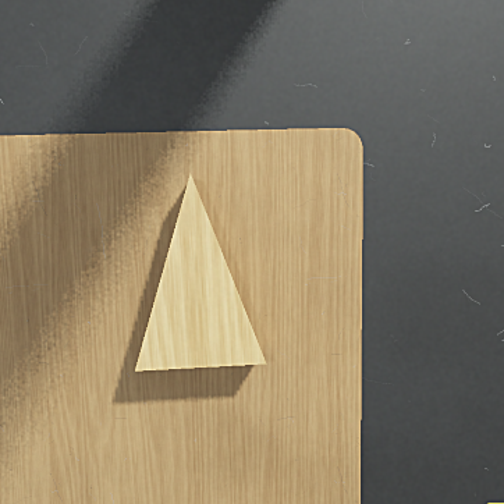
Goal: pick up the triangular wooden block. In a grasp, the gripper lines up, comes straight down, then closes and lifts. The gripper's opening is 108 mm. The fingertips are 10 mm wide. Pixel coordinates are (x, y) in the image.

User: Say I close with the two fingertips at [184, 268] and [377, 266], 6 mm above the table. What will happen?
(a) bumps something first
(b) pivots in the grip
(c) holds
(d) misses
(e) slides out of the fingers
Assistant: a
